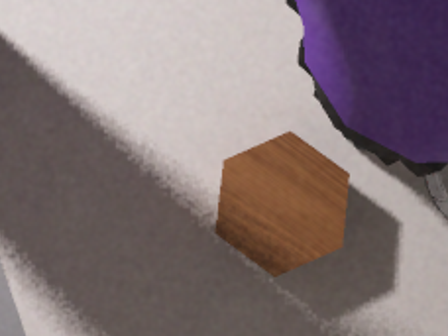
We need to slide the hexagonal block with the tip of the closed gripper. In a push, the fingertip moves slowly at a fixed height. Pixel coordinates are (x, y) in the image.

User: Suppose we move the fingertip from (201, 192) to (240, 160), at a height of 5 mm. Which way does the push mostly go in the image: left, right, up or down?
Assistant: right

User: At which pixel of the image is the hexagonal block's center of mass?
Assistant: (282, 204)

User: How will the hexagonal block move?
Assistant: It slides, and turns clockwise by about 25° (seen from above).
